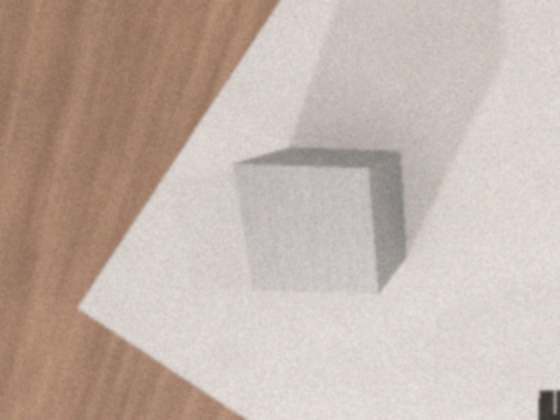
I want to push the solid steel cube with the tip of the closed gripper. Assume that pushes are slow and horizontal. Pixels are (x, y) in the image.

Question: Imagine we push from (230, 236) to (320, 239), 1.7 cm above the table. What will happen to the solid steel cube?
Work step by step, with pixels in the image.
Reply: In the image, it goes mostly right.
The center of mass is at (331, 216). Projected to the push's height, it's at (338, 212).
The push's line passes below the center of mass.
Pushing right, below the center of mass, turns it counterclockwise.
Answer: It slides, and turns counterclockwise by about 15° (seen from above).
